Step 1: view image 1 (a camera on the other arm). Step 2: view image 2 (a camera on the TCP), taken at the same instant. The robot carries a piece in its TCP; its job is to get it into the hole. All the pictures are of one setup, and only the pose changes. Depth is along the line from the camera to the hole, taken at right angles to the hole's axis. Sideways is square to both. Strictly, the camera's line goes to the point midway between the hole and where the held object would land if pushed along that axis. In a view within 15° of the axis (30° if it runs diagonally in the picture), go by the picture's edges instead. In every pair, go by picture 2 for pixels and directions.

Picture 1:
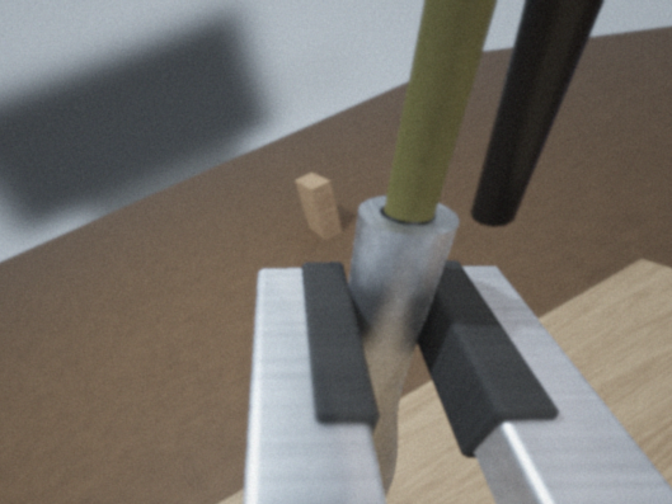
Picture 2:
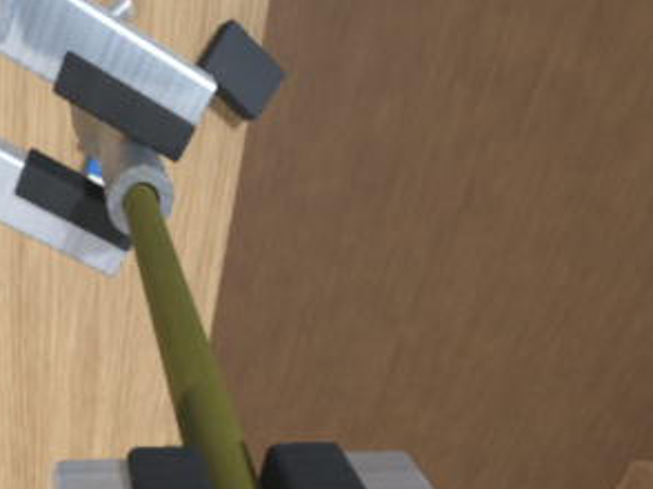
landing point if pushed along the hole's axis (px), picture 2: (139, 201)

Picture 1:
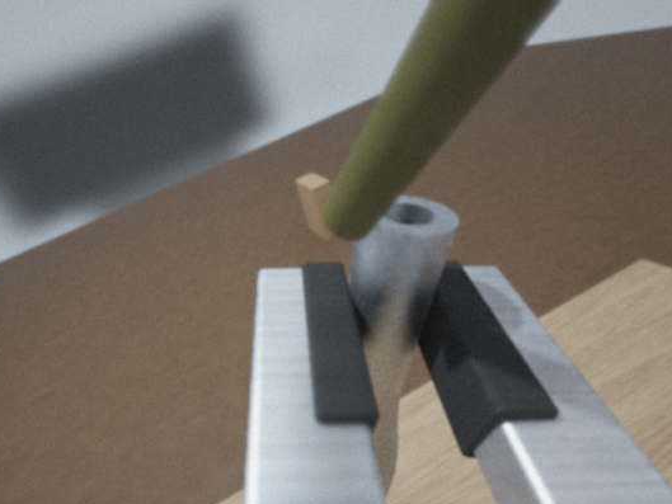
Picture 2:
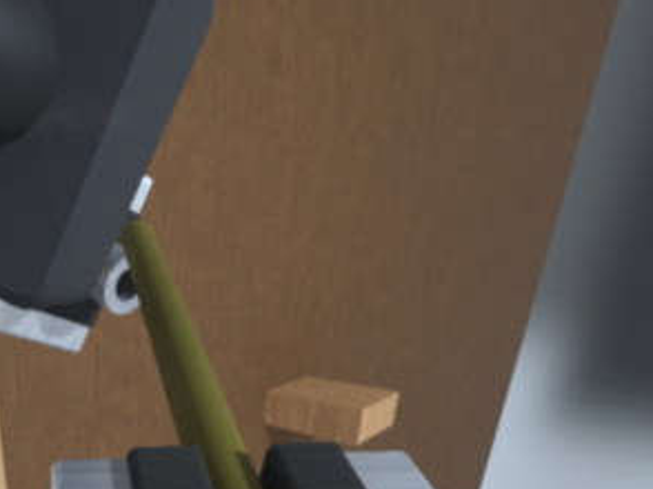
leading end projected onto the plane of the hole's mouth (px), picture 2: (131, 234)
